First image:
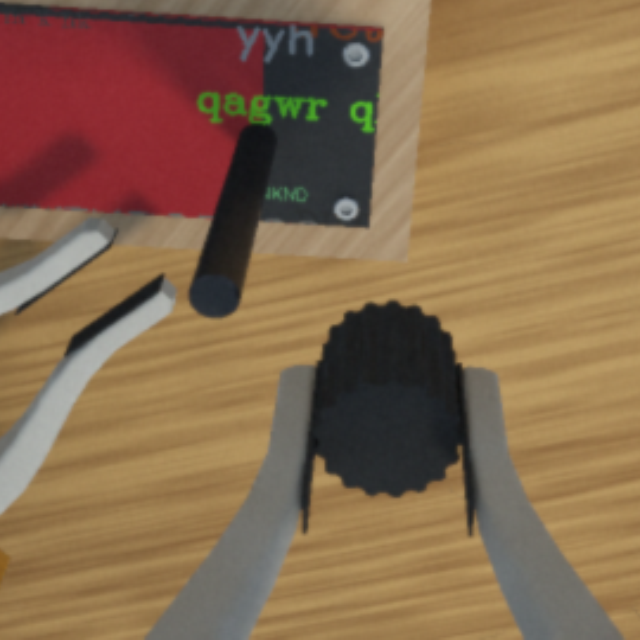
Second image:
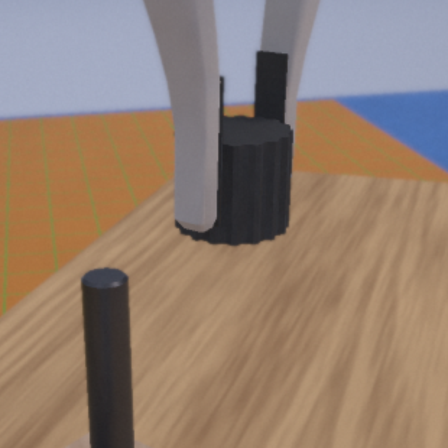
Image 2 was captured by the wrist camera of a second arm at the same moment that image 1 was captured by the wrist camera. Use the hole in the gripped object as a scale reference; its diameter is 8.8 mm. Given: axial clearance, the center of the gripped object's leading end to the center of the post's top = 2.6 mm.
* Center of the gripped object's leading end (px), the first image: (388, 355)
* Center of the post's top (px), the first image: (213, 298)
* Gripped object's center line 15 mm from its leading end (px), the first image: (388, 422)
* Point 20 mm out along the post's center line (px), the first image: (190, 382)
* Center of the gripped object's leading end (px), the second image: (231, 224)
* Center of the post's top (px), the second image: (104, 275)
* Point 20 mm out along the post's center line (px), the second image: (99, 165)
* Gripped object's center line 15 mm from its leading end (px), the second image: (233, 148)
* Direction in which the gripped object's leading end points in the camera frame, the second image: [0.04, 0.92, 0.39]
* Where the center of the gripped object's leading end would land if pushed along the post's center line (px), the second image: (231, 237)
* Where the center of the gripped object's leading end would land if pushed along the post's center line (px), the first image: (388, 345)
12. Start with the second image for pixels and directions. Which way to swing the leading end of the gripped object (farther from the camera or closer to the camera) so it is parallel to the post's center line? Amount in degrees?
Closer, 1°
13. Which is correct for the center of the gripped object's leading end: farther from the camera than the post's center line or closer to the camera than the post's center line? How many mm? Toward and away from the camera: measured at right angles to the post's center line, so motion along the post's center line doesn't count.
Farther, 17.8 mm
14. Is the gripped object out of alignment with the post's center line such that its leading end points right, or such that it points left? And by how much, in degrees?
0°
